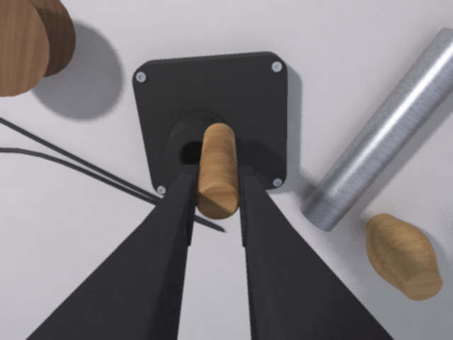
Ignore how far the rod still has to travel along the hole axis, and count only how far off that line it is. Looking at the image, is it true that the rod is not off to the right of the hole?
No
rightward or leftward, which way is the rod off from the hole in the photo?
rightward
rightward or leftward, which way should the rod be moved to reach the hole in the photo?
leftward
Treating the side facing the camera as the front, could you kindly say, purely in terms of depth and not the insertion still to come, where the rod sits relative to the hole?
In front of it
